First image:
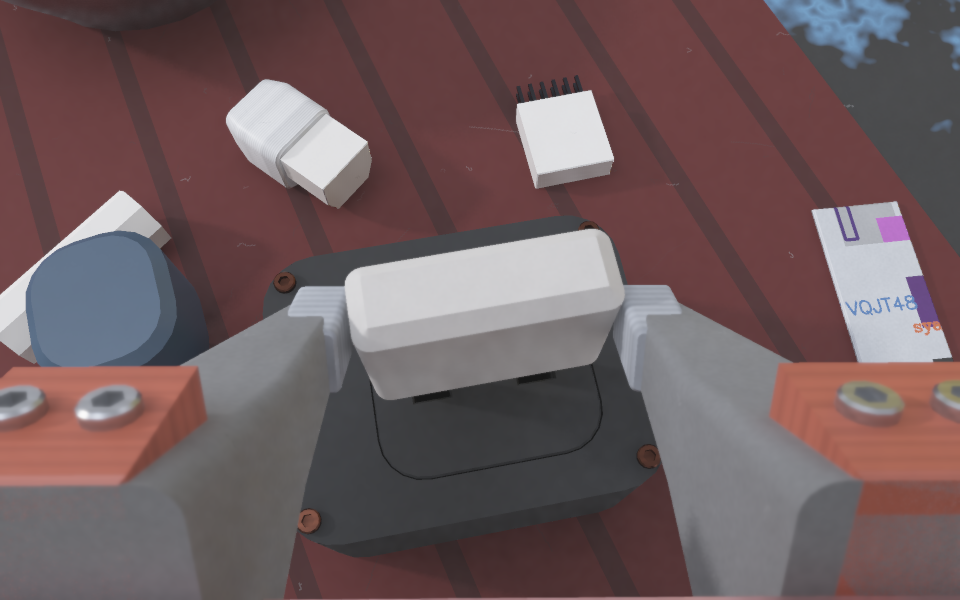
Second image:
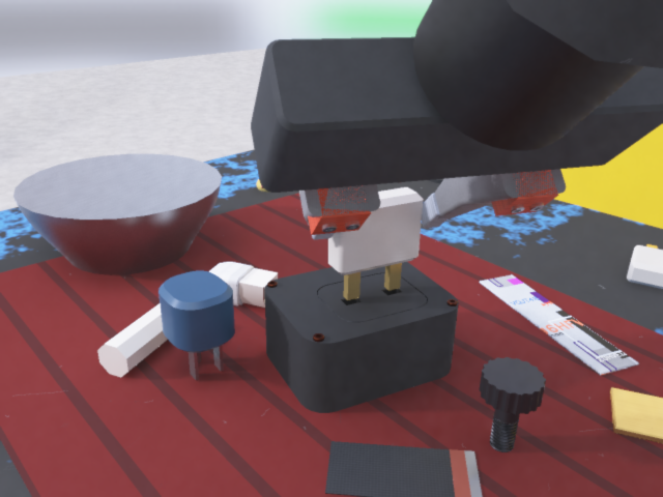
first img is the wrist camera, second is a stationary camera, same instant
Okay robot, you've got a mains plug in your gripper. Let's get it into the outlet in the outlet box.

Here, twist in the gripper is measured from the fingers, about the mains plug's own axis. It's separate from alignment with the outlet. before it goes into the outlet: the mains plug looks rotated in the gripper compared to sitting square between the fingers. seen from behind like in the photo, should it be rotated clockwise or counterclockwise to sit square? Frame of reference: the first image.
clockwise
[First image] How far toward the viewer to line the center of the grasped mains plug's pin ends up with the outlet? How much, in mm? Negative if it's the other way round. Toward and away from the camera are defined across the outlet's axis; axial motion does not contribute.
+0.4
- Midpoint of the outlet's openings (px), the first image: [482, 377]
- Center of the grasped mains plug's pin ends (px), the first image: [483, 374]
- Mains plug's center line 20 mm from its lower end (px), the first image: [483, 342]
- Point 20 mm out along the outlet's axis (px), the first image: [483, 347]
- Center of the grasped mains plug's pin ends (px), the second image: [372, 292]
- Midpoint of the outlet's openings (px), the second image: [371, 295]
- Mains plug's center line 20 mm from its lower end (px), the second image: [374, 254]
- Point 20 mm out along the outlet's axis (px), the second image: [373, 257]
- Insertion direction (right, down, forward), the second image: [-0.02, 0.91, 0.42]
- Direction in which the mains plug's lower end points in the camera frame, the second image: [-0.02, 0.91, 0.42]
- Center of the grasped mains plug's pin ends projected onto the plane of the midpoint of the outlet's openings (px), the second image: [372, 295]
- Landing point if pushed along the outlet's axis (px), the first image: [483, 375]
